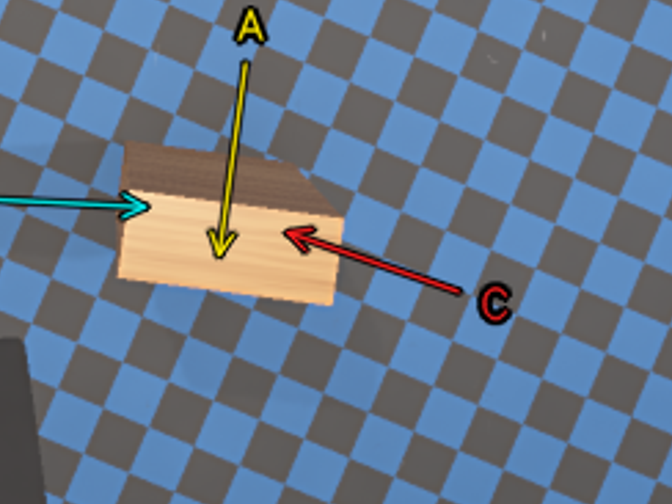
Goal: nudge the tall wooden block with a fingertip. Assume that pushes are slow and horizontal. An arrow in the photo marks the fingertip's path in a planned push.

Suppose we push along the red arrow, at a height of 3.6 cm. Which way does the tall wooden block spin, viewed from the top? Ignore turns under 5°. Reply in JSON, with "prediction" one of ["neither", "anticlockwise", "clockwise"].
{"prediction": "neither"}
